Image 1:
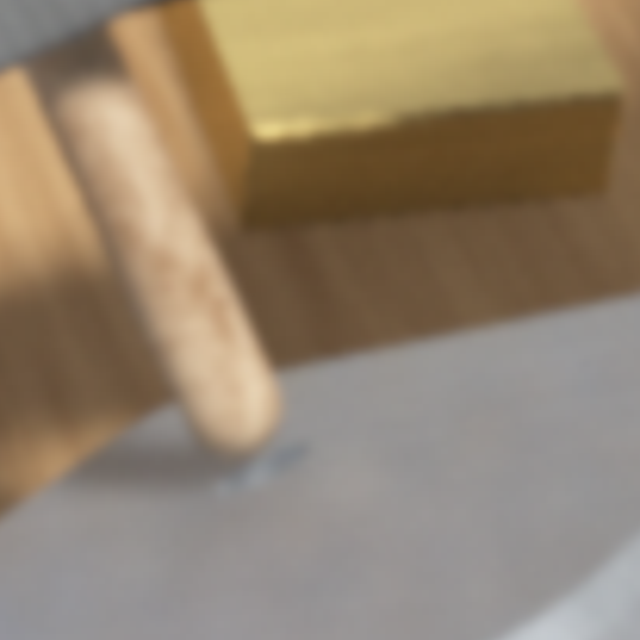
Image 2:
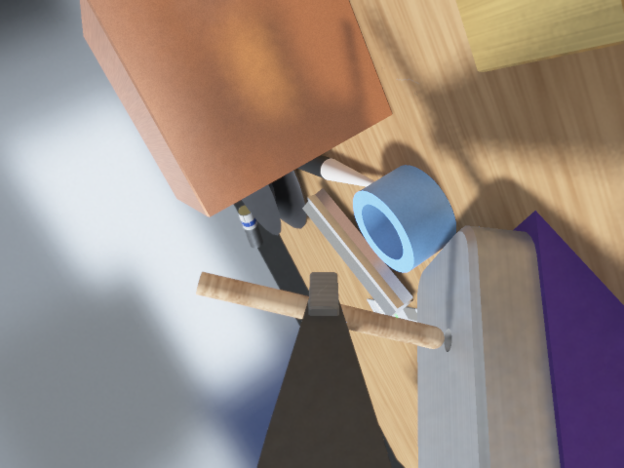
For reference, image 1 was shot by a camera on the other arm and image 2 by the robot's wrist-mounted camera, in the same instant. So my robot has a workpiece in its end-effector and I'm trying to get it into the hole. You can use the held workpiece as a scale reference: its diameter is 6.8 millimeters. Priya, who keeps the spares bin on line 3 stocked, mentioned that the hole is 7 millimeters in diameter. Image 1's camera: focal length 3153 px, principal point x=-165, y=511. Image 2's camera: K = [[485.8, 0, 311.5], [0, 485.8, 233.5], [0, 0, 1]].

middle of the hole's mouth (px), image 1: x=262, y=469
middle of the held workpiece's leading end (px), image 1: x=252, y=451
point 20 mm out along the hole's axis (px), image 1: x=133, y=217
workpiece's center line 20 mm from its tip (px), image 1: x=131, y=190
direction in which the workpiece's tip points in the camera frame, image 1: [0.43, 0.90, 0.04]
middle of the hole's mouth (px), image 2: x=447, y=340
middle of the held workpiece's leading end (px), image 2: x=443, y=339
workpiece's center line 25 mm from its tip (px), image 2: x=364, y=321
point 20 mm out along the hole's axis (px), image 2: x=382, y=333
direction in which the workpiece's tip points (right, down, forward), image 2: [0.96, 0.24, 0.11]
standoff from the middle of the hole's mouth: 1.5 mm
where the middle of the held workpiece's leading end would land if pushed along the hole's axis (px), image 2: x=447, y=340
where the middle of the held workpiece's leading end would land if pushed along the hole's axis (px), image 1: x=262, y=469
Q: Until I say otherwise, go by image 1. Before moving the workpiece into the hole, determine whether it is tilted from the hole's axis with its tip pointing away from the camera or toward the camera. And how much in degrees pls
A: toward, 9°
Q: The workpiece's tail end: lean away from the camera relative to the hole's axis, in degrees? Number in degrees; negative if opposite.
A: 9
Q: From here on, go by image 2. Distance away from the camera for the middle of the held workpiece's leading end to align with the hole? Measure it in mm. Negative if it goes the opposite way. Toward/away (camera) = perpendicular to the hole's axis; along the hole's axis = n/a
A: 0.0
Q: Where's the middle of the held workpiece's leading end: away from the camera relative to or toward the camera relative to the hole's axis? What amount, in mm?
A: 0.0 mm
